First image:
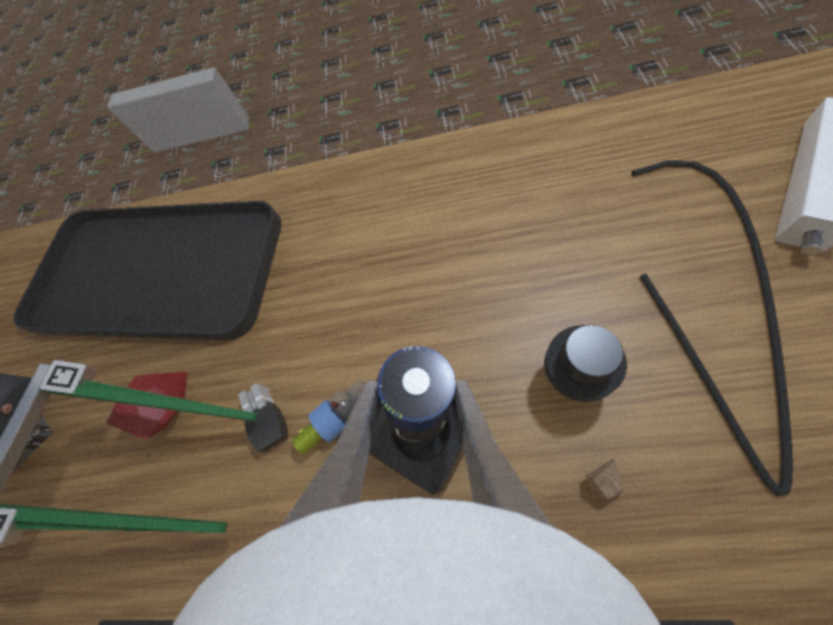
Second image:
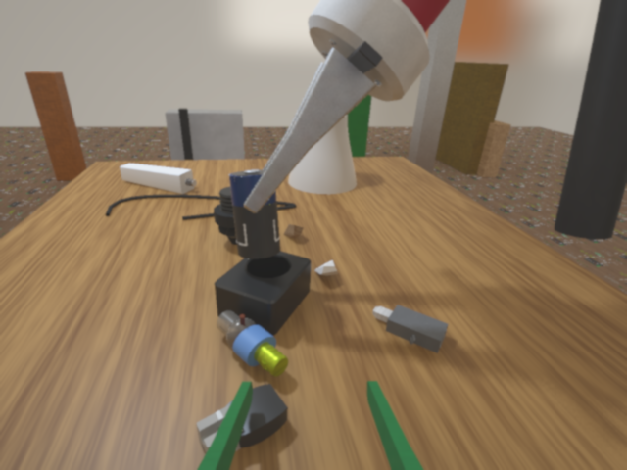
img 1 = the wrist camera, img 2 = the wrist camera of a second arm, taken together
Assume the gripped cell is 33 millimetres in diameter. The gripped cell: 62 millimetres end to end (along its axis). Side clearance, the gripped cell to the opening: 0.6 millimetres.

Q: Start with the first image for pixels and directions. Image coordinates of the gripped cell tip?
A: (417, 413)
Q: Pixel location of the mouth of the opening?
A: (420, 428)
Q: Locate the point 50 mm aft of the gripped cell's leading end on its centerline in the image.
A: (416, 389)
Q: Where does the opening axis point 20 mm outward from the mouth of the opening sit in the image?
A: (413, 424)
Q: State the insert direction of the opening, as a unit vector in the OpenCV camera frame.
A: [0.18, 0.39, 0.90]
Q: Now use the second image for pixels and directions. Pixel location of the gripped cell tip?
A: (259, 251)
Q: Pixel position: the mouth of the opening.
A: (268, 265)
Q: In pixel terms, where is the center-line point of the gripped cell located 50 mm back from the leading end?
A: (253, 187)
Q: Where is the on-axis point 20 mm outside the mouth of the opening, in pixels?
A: (268, 243)
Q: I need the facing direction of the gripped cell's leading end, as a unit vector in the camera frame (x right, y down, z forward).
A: [0.05, 0.95, 0.29]
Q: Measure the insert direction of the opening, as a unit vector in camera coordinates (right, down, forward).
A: [-0.03, 0.89, 0.45]
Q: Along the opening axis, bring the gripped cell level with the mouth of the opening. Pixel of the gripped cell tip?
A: (259, 265)
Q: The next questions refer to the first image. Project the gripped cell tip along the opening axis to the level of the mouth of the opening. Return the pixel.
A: (420, 416)
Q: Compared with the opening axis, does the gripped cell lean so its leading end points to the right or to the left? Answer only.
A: Left
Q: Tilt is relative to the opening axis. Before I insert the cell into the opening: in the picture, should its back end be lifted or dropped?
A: Dropped
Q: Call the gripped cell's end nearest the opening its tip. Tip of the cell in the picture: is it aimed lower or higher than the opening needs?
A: lower
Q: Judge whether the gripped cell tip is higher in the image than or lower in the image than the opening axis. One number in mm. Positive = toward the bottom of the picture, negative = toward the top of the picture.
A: -7
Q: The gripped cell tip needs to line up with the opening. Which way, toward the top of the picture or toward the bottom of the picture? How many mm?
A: Down, 7 mm
